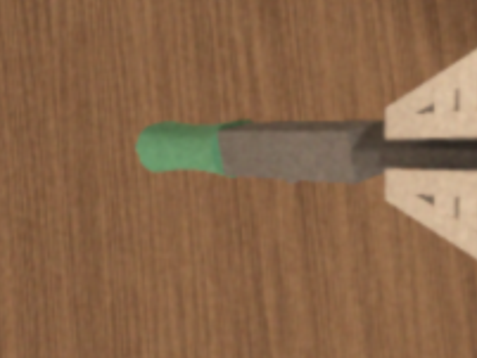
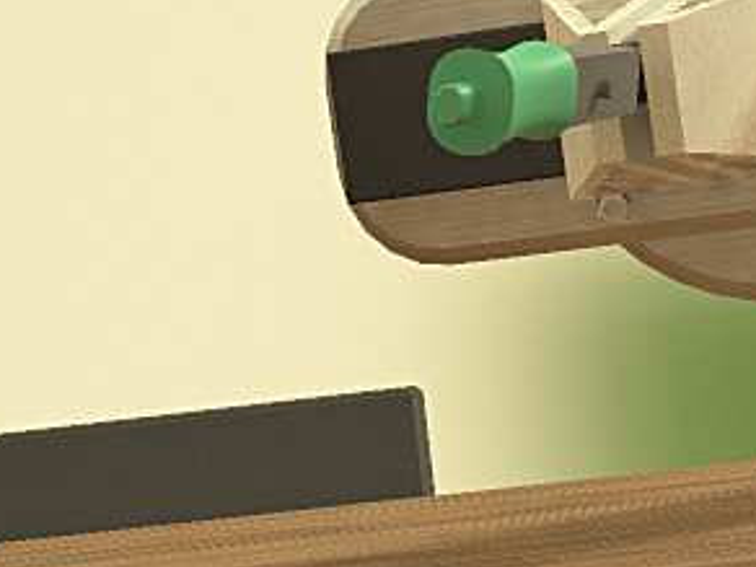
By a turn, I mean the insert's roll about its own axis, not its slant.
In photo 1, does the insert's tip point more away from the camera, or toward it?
Away
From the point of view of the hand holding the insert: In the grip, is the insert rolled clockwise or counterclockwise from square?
Counterclockwise
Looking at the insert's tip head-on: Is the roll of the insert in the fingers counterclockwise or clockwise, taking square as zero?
Clockwise
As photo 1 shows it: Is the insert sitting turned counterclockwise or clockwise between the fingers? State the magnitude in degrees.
Counterclockwise, 13.5°
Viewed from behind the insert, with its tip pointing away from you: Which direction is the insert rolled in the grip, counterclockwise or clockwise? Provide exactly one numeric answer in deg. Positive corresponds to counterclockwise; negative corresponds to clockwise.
13.5
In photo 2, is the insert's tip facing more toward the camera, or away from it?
Toward
